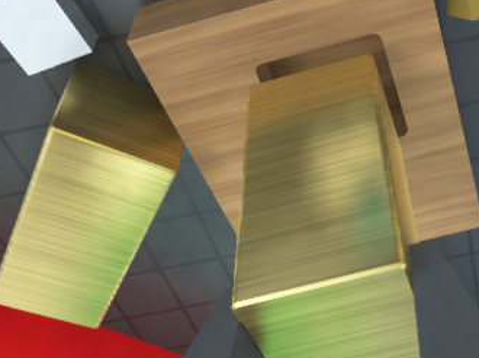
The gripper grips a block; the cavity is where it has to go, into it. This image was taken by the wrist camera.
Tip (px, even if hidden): [328, 119]
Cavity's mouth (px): [335, 102]
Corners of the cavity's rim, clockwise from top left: [252, 66], [379, 31], [409, 134], [296, 164]
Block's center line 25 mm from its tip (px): [331, 172]
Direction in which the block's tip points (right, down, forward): [-0.10, -0.68, 0.73]
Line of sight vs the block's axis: 35°
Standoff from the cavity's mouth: 9 mm
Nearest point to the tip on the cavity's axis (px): [336, 118]
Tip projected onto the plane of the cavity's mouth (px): [327, 103]
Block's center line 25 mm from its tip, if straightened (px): [330, 172]

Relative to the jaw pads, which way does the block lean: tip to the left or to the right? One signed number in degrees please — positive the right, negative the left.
-1

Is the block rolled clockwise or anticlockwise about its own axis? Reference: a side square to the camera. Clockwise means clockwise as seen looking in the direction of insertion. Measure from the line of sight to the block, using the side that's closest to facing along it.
Anticlockwise

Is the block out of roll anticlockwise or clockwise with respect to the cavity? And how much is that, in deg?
0°

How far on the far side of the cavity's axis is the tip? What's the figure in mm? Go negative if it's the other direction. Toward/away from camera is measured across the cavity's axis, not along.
0

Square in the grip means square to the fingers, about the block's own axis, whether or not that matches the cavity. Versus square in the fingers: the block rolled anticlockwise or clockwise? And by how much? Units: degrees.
0°
